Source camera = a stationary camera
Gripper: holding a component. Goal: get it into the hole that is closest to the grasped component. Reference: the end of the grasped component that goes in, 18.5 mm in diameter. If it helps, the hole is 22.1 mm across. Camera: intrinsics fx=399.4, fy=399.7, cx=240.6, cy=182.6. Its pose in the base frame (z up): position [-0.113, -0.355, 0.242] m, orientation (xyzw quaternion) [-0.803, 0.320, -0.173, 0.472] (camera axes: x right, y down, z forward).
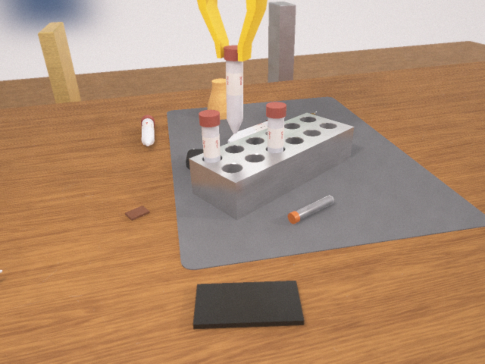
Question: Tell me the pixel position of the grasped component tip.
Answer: (234, 133)
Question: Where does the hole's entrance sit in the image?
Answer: (234, 149)
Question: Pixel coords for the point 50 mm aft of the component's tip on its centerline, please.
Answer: (234, 90)
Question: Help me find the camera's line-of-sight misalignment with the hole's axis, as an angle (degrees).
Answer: 65 degrees
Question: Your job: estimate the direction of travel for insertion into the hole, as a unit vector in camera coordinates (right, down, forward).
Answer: [0.03, 0.87, 0.49]
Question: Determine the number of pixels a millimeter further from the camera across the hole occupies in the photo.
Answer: 0.4
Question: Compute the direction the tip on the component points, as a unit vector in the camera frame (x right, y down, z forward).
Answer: [0.00, 0.87, 0.50]
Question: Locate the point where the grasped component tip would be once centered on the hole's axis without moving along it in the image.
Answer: (234, 133)
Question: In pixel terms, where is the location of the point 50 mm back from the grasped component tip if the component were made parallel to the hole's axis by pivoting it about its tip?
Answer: (233, 90)
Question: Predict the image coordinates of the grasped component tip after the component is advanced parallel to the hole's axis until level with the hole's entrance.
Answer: (235, 148)
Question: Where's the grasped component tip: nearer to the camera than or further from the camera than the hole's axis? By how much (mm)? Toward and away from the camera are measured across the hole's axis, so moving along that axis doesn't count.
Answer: Can't tell exactly from this view: somewhere between 2.0 mm nearer and 10.0 mm further. I'd look again from closer, or from another side.
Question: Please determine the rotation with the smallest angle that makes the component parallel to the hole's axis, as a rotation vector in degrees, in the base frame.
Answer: [-1, -1, 0]
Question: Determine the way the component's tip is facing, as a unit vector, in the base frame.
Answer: [-0.02, 0.02, -1.00]
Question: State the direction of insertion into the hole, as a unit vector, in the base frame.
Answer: [0.00, 0.00, -1.00]
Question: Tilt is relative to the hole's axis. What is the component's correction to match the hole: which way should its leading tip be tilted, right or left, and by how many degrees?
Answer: Right, 2 degrees
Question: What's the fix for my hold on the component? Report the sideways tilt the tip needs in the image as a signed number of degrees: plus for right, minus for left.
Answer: 2°
